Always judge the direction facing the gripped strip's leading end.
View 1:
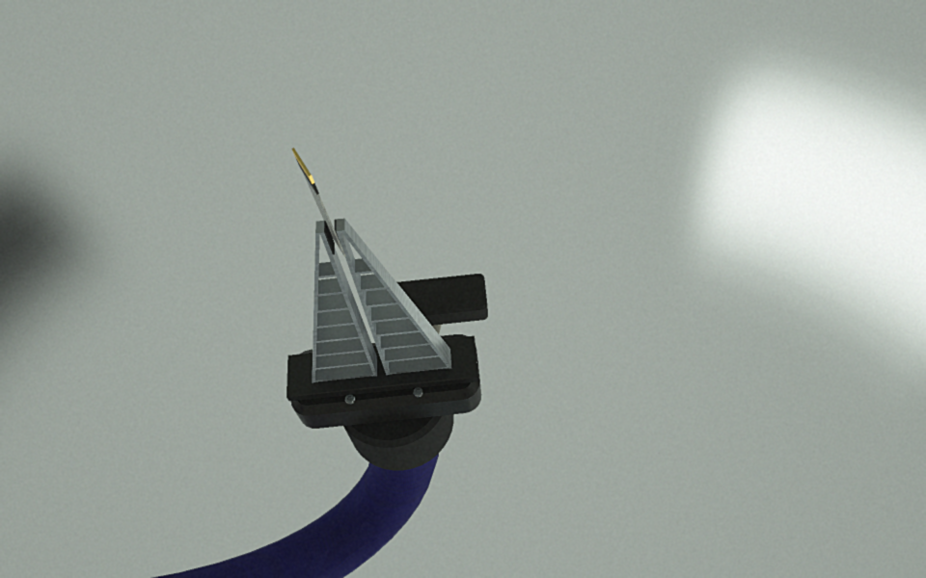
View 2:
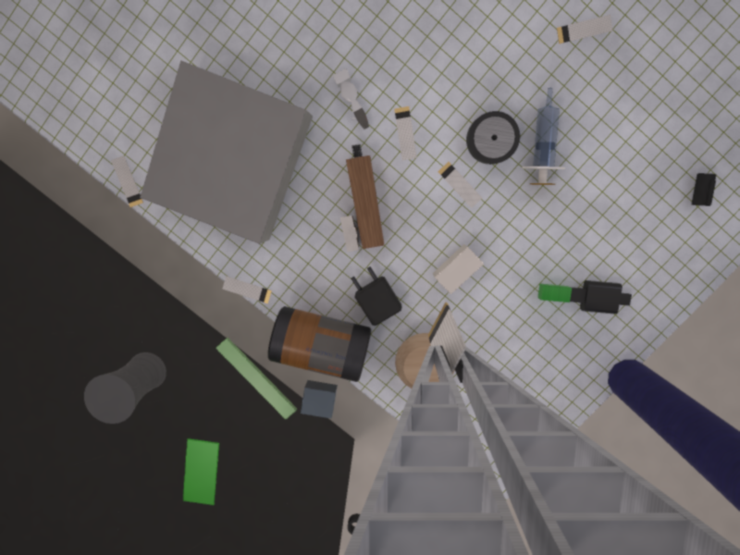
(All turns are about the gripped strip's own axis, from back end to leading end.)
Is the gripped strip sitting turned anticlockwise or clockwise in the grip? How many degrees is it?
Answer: Anticlockwise, 26 degrees
